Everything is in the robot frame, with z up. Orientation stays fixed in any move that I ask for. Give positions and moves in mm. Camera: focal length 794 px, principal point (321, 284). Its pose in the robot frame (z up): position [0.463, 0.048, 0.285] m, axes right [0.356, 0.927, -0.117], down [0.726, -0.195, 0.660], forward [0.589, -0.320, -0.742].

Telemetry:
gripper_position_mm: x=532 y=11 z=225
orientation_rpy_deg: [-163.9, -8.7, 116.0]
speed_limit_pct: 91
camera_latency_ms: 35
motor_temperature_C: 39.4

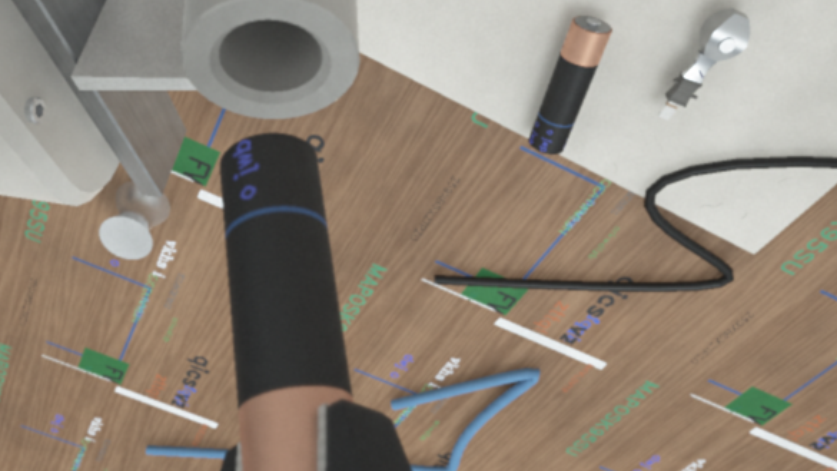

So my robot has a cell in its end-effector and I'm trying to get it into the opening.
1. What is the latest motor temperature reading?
39.4 C

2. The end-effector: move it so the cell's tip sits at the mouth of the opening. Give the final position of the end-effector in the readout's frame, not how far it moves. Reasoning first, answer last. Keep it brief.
Now at x=532 y=11 z=225
Move by x=-7 y=0 z=-17
x: 532 - 7 = 525
y: 11 + 0 = 11
z: 225 - 17 = 208
Answer: x=525 y=11 z=208

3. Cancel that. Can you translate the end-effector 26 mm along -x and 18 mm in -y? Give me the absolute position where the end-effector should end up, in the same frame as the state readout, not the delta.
x=506 y=-7 z=225
